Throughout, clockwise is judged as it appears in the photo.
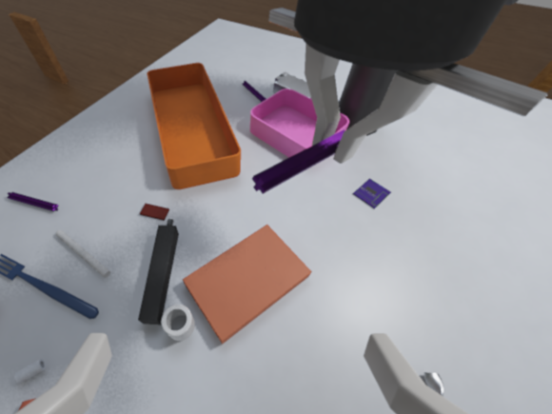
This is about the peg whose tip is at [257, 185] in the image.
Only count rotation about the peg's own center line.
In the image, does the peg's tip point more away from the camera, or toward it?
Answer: Toward
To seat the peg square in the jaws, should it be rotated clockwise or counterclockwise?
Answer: Counterclockwise
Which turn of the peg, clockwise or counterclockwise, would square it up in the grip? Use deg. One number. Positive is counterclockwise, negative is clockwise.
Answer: +23
